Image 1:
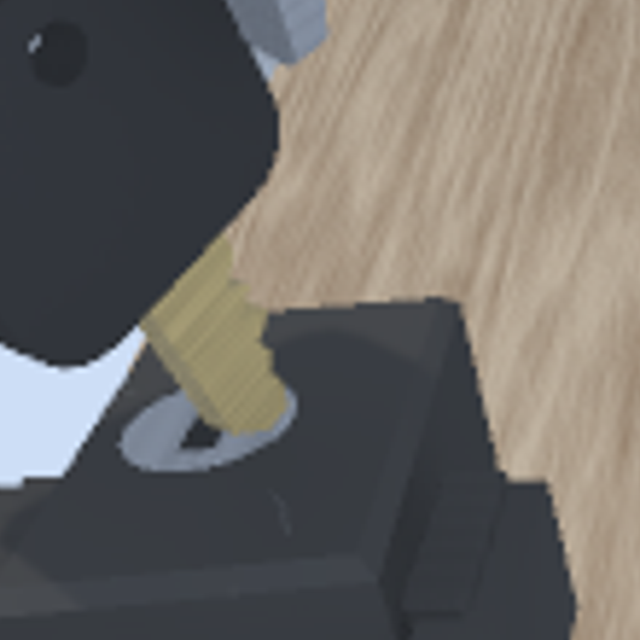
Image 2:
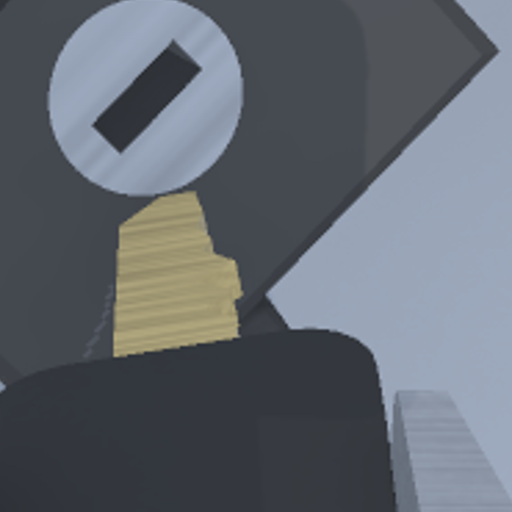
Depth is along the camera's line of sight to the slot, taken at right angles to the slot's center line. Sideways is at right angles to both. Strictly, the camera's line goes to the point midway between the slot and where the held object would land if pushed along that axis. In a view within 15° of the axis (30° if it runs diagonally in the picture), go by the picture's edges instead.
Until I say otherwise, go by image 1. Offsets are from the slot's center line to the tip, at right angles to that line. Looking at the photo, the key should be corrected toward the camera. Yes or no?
No

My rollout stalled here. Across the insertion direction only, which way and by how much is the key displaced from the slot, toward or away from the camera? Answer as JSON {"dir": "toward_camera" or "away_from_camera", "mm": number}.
{"dir": "toward_camera", "mm": 6.4}

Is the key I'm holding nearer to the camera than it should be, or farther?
It's nearer than it should be.

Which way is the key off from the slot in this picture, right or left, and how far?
Right, 4.3 mm

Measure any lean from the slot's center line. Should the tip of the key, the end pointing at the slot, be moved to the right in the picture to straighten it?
No

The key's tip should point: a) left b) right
a

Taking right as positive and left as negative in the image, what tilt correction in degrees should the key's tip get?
-9°

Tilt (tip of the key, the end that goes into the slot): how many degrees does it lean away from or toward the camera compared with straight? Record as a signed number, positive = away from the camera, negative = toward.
22°

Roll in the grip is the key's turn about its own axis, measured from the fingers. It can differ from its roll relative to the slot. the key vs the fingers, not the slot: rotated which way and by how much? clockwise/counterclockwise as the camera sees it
counterclockwise, 11°

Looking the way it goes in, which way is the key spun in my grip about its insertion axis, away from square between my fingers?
Counterclockwise

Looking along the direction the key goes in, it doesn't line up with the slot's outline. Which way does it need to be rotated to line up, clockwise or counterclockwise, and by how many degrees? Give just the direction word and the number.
counterclockwise 30

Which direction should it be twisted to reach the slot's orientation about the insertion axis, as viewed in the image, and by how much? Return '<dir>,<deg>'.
counterclockwise,30

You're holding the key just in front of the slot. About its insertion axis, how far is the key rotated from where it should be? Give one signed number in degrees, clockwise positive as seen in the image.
+30°
